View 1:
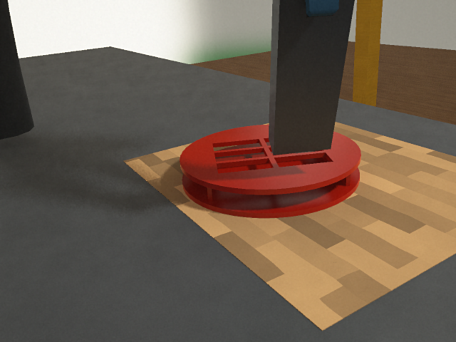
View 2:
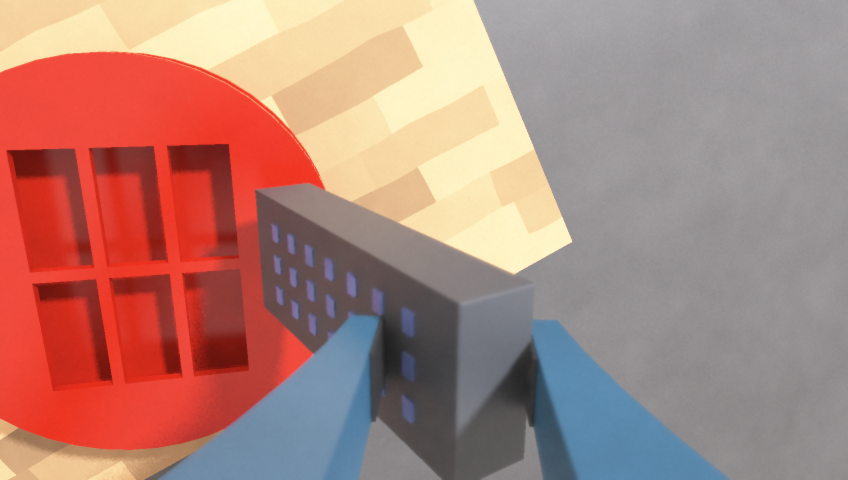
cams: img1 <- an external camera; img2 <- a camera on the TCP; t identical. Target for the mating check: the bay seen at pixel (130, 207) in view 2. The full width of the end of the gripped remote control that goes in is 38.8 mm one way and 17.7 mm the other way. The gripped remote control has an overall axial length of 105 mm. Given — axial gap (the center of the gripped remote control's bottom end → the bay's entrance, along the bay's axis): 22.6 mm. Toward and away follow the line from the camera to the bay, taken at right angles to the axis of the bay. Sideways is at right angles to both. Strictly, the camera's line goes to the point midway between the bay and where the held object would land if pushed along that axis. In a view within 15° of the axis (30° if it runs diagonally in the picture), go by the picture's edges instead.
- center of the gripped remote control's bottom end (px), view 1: (299, 144)
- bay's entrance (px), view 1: (295, 149)
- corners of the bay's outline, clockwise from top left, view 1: (268, 147), (316, 142), (323, 150), (272, 155)
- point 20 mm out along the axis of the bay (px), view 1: (295, 125)
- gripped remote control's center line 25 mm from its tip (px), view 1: (301, 113)
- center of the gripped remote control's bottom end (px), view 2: (285, 244)
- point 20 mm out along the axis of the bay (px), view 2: (115, 223)
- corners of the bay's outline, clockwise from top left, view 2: (88, 147), (153, 146), (168, 263), (107, 267)
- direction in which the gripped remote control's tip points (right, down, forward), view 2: [-0.55, -0.25, 0.79]
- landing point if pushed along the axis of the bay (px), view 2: (284, 226)
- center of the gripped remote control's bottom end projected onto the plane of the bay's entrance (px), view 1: (299, 174)
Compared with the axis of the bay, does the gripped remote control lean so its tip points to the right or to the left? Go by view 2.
left
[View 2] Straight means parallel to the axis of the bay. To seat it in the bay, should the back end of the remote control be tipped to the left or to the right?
left
